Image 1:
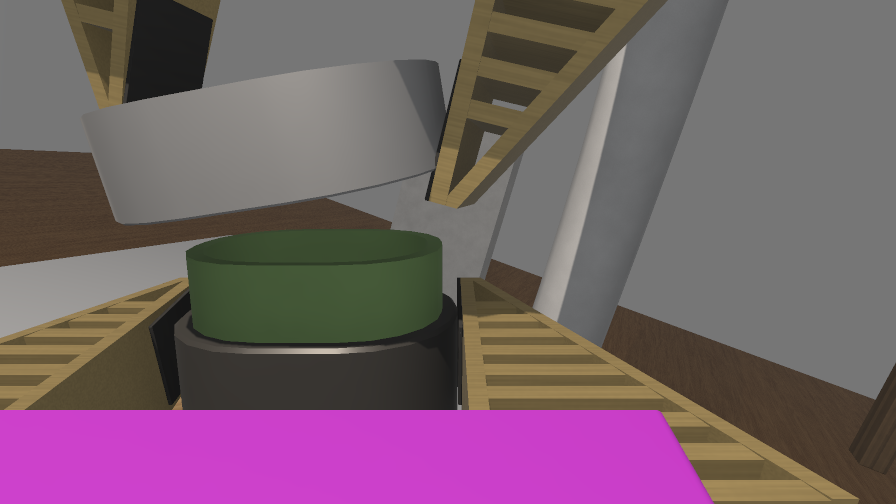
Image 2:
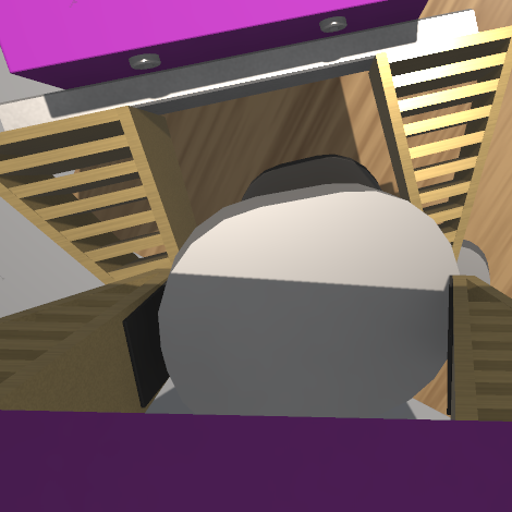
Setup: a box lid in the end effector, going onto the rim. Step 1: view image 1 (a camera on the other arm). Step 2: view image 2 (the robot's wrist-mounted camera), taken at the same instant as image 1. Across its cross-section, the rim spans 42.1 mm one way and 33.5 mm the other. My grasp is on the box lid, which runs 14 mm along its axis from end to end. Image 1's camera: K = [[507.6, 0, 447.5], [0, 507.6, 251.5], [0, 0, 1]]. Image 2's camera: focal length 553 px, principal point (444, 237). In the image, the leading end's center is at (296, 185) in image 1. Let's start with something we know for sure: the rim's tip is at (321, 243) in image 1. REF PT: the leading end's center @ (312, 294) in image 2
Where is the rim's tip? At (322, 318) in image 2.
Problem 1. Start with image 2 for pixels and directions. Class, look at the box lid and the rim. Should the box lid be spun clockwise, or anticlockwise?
anticlockwise
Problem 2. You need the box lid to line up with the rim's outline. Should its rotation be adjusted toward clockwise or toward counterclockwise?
It should be adjusted toward counterclockwise.
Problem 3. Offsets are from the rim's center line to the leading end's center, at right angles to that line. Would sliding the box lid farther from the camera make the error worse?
No
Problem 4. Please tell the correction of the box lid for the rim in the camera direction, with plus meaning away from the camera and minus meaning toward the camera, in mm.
+10.2 mm
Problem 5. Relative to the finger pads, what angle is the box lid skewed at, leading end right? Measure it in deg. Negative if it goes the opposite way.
-22
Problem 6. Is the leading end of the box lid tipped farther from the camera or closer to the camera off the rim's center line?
Farther
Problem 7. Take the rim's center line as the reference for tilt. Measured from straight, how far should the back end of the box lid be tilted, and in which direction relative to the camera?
6°, away from the camera
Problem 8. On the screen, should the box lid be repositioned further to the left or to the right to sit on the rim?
It should be repositioned further to the right.
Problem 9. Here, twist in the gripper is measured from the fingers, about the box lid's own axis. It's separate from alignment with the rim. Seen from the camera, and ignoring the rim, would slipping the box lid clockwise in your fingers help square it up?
Yes
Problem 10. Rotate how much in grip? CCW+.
-9°
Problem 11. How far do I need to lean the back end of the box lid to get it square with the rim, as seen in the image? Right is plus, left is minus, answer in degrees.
-8°
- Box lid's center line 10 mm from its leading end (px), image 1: (279, 117)
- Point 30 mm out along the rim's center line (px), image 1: (311, 61)
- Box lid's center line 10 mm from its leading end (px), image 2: (322, 311)
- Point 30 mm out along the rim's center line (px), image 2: (328, 402)
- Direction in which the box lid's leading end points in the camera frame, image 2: [-0.37, -0.18, 0.91]
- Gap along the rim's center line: 10.8 mm
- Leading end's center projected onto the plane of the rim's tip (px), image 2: (311, 273)
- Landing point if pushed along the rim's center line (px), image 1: (300, 255)
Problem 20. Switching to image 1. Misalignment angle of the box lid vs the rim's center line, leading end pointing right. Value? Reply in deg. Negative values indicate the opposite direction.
10
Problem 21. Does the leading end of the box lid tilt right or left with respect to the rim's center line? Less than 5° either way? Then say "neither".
Right
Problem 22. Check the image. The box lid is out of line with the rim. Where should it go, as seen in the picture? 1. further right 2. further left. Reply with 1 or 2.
1
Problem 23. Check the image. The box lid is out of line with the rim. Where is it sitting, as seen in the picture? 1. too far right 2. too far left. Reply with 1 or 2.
2
